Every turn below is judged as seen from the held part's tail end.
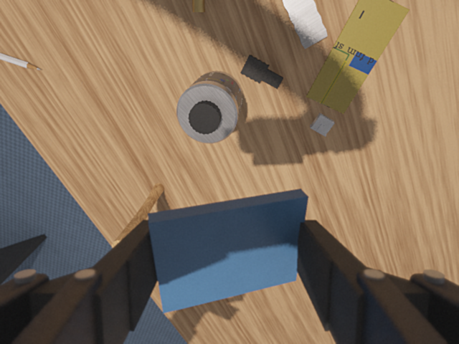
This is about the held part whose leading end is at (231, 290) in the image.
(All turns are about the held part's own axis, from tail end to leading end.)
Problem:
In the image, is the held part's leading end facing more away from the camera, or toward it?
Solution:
Away
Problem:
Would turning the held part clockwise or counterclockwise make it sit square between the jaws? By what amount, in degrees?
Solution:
16° clockwise
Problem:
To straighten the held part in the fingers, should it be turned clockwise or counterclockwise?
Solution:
Clockwise
